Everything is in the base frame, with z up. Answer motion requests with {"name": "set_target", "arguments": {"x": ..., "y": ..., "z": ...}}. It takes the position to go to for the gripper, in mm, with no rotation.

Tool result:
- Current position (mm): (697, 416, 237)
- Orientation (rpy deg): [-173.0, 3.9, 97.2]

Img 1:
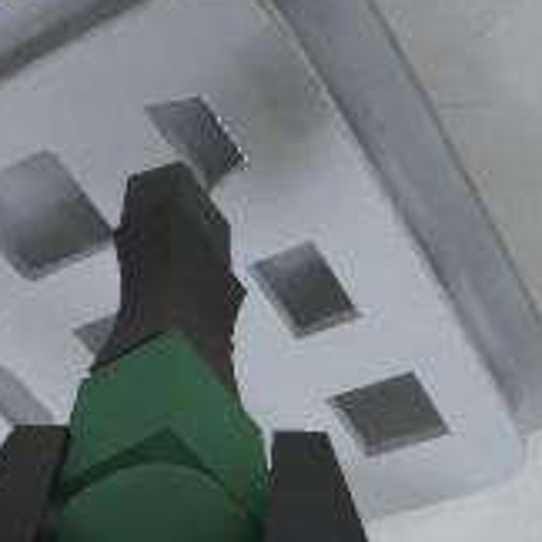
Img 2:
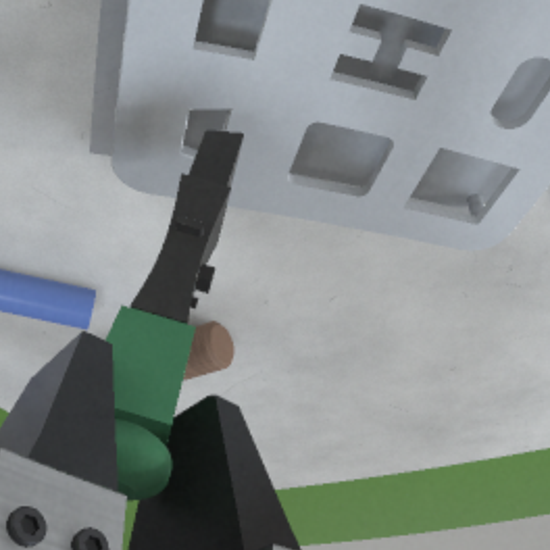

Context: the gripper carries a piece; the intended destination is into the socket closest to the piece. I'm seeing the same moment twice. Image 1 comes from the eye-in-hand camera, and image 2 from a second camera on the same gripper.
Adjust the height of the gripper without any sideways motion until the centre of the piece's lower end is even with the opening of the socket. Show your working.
Now at (697, 416, 237)
Move by (0, 0, -10)
x: 697 + 0 = 697
y: 416 + 0 = 416
z: 237 - 10 = 227
So: {"name": "set_target", "arguments": {"x": 697, "y": 416, "z": 227}}
